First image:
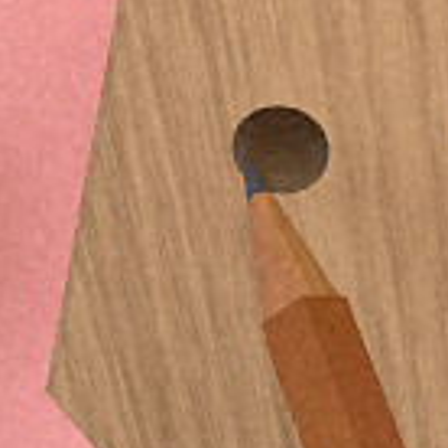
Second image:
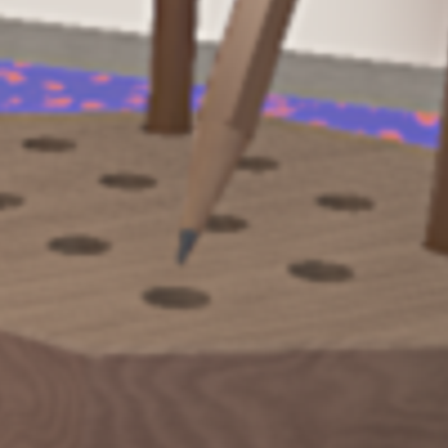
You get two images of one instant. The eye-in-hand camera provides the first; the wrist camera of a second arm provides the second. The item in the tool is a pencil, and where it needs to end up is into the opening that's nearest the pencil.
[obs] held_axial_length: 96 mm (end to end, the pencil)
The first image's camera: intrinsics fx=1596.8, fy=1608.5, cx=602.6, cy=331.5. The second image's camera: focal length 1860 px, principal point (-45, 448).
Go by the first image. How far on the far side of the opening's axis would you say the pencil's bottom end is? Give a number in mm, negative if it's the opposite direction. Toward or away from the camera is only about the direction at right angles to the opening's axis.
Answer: -0.6

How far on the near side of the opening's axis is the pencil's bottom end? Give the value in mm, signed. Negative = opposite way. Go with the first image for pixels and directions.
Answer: +0.6

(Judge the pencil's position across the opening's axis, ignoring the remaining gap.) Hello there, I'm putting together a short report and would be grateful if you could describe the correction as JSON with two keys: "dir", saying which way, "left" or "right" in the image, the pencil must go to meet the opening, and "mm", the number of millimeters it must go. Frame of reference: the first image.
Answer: {"dir": "right", "mm": 3.4}

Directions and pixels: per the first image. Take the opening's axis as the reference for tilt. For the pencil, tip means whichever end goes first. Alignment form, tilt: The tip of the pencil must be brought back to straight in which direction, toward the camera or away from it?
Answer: The tip must be brought back 24° away from the camera.

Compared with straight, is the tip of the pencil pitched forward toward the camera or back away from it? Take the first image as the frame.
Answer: The tip is pitched forward toward the camera.

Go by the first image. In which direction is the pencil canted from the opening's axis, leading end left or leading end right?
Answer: left
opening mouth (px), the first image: (280, 150)
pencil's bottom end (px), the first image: (246, 163)
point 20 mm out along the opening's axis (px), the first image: (265, 228)
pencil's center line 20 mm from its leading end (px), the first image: (300, 306)
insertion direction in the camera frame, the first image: [-0.09, -0.51, 0.86]
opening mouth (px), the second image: (175, 297)
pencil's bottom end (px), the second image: (179, 264)
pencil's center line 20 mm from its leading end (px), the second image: (218, 145)
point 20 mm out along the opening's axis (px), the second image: (184, 175)
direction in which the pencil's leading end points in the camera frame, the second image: [-0.32, 0.94, -0.09]
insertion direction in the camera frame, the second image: [-0.02, 0.91, 0.41]
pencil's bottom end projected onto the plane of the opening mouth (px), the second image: (176, 305)
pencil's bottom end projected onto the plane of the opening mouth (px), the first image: (252, 138)

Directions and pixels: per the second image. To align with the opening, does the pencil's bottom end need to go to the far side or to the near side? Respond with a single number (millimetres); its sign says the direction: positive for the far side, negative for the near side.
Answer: +3.5

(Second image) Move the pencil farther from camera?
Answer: Yes

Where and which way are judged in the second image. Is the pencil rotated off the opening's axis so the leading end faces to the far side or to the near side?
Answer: near side

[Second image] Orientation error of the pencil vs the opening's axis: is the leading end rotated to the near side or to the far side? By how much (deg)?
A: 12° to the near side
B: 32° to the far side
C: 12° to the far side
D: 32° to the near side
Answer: D
